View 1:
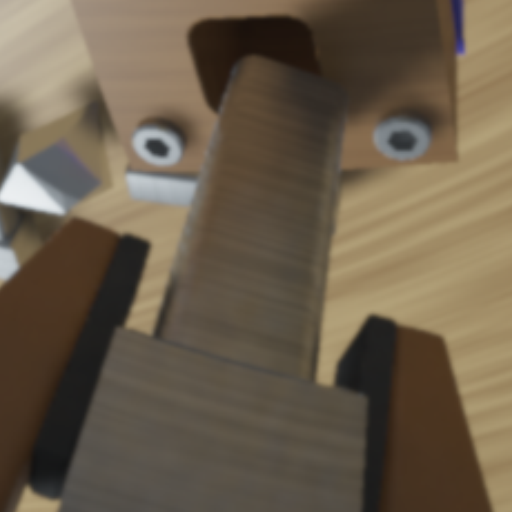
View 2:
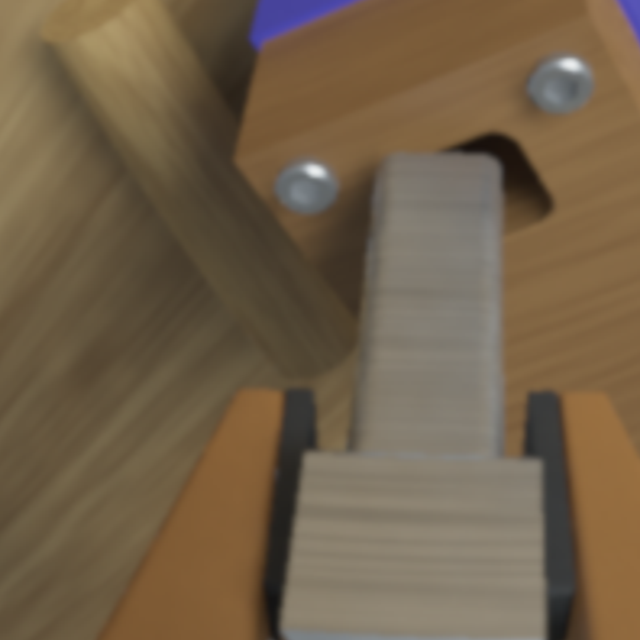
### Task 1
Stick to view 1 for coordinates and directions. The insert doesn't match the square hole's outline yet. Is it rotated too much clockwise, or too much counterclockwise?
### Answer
It's rotated too much clockwise.

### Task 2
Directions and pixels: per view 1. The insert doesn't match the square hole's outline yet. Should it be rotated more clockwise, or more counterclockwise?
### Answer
It should be rotated more counterclockwise.

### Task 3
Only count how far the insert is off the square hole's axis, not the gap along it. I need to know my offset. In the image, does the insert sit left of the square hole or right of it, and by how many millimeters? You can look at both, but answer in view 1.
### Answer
Right of it, 3.6 mm

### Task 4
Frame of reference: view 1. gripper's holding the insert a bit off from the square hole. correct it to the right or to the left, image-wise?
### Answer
to the left

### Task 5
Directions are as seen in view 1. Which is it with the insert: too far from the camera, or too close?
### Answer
Too far from the camera, 2.2 mm.

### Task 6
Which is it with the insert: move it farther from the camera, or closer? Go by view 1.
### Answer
Move it closer to the camera, 2.2 mm.

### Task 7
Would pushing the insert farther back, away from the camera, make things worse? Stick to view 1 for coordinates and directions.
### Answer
Yes

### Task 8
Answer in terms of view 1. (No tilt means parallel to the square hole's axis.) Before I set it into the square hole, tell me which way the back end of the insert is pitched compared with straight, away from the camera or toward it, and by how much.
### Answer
Toward the camera by 2°

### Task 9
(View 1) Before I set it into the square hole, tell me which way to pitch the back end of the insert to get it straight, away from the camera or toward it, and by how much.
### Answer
Away from the camera by 2°
